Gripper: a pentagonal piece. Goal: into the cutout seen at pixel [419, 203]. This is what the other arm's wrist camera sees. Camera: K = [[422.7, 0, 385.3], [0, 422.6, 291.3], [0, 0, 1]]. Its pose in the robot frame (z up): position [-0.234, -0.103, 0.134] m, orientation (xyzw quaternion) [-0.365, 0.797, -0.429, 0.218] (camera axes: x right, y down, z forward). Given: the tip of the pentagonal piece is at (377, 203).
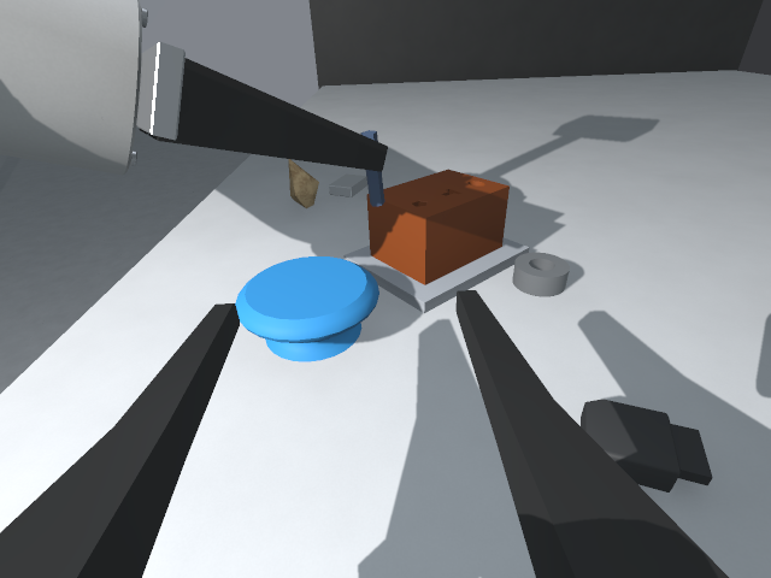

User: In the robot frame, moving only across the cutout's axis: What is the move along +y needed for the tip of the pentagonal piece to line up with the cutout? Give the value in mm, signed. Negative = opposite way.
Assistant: -29.9
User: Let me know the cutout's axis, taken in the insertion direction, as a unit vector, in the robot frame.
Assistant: [0.00, 0.00, -1.00]
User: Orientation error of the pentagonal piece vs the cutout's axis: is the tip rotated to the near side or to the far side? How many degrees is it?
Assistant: Far side, 3.6°
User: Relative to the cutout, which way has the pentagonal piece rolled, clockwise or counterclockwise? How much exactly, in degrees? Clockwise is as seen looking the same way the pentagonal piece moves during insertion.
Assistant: Hard to tell from this view: somewhere between 20.0° clockwise and 18.0° counterclockwise. A closer look or another angle would help.
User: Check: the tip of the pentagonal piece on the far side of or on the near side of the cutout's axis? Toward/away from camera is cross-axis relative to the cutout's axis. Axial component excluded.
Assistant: Near side
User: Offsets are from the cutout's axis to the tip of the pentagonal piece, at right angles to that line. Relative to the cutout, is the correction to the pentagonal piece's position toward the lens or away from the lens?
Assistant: Away from the lens
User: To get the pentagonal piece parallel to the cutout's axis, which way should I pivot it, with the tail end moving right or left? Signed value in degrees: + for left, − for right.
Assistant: -3.9
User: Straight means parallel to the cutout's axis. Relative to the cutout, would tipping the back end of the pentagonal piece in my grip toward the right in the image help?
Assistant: Yes
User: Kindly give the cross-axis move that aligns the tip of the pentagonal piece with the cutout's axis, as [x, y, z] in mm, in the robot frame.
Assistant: [-0.2, -29.9, 0.0]
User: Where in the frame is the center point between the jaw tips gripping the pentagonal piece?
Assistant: (378, 157)
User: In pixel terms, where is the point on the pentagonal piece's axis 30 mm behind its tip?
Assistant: (370, 144)
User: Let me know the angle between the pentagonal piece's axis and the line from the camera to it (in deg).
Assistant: 66.0°
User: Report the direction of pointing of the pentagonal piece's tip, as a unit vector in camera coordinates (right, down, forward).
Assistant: [0.10, 0.80, 0.58]
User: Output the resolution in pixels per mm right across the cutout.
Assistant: 1.8
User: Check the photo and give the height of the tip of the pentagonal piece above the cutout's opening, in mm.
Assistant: 7.9 mm
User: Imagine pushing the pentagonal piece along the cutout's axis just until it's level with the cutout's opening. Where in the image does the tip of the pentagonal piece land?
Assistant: (378, 218)
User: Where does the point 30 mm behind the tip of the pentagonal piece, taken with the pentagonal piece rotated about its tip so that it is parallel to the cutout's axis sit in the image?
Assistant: (374, 143)
